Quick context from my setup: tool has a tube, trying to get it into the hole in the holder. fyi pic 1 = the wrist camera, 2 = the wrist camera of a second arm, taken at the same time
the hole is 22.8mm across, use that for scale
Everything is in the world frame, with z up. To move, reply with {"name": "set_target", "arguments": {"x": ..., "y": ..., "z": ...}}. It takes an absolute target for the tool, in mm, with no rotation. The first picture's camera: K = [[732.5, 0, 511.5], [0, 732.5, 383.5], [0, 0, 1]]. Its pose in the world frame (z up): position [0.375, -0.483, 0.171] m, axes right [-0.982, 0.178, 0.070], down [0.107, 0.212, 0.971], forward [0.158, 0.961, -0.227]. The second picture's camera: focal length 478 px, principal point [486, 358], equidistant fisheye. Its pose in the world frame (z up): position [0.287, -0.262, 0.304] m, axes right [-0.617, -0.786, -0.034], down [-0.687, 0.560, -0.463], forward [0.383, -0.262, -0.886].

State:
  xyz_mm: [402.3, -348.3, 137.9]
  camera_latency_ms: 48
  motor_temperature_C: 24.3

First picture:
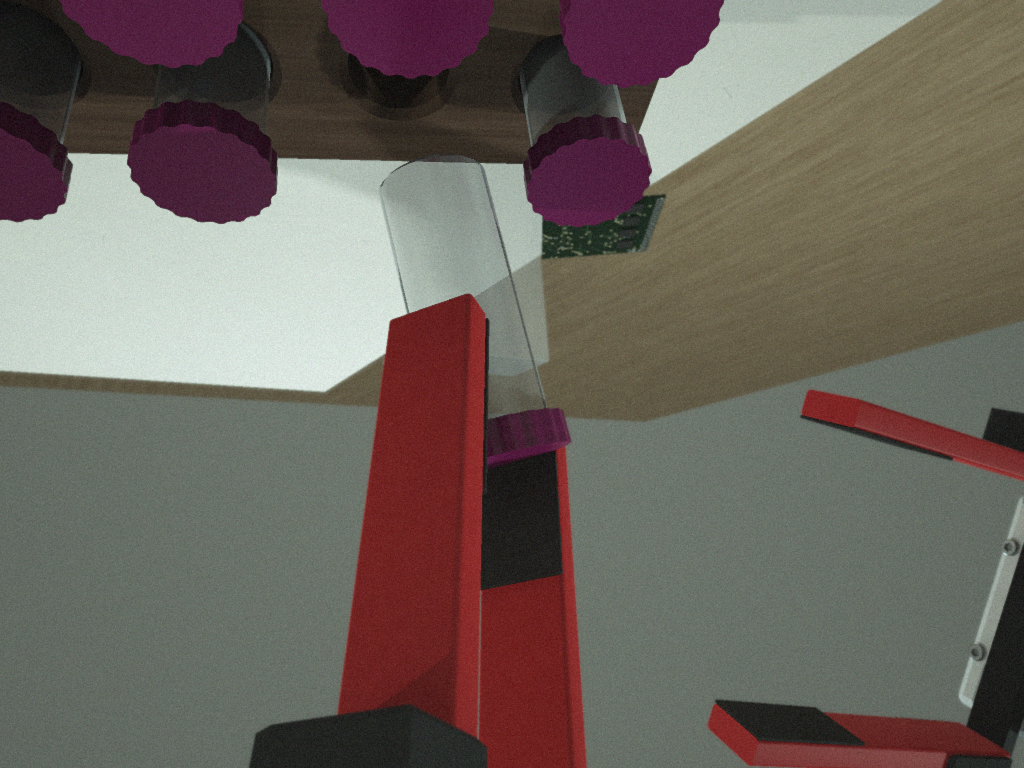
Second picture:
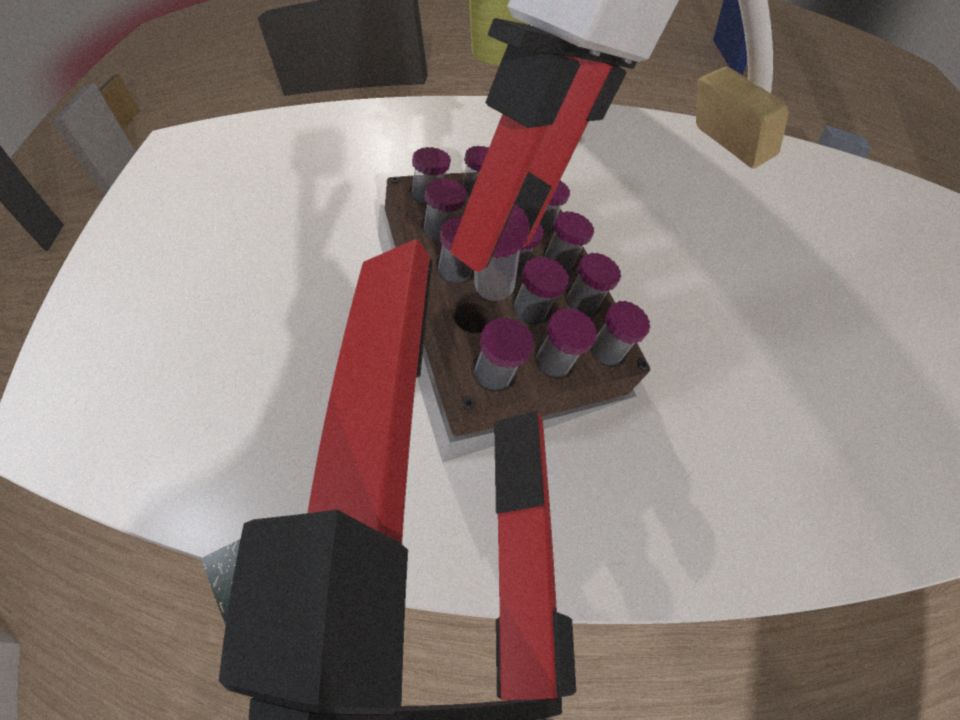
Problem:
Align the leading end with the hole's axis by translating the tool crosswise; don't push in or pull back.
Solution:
{"name": "set_target", "arguments": {"x": 408.2, "y": -346.5, "z": 138.9}}
